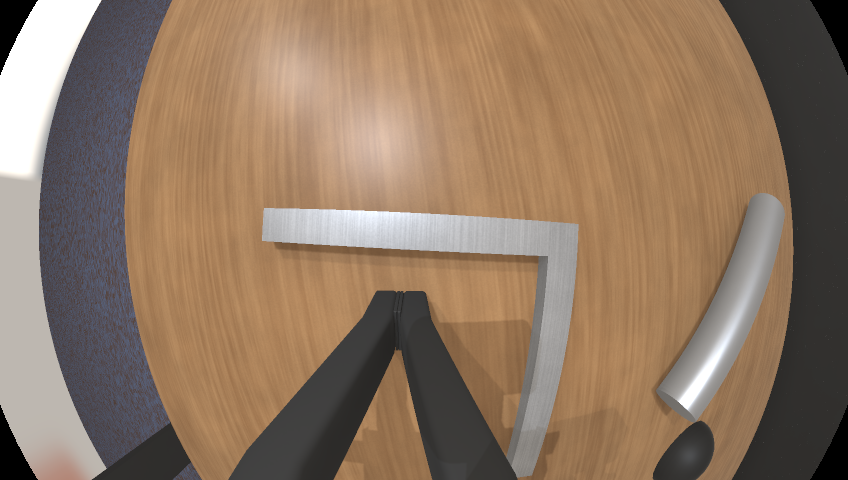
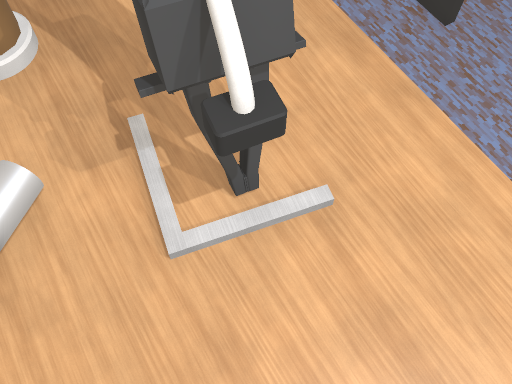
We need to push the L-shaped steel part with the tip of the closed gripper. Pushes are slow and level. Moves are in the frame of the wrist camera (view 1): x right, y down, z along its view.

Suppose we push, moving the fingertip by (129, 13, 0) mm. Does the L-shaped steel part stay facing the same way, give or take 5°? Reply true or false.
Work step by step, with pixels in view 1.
The push goes from (401, 310) to (634, 319).
In view 1, it goes mostly right.
The center of mass is at (483, 312).
The push's line passes through the center of mass.
Pushing right, through the center of mass, slides it with almost no turn.
Answer: true
